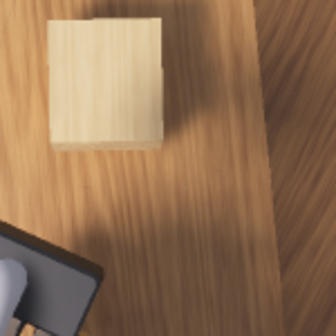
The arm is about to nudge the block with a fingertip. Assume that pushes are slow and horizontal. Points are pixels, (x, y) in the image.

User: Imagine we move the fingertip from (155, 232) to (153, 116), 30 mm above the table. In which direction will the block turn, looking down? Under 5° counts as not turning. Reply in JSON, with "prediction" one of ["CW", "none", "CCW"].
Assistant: {"prediction": "CCW"}
